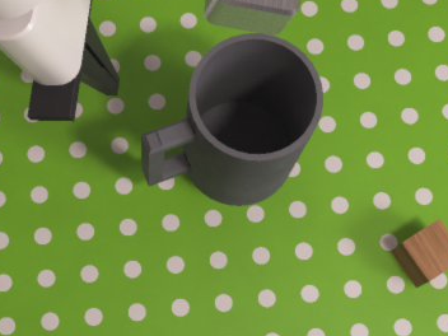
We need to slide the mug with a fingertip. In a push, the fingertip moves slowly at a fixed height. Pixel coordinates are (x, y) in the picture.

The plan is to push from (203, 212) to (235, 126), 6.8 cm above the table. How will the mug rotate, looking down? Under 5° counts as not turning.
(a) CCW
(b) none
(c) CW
b
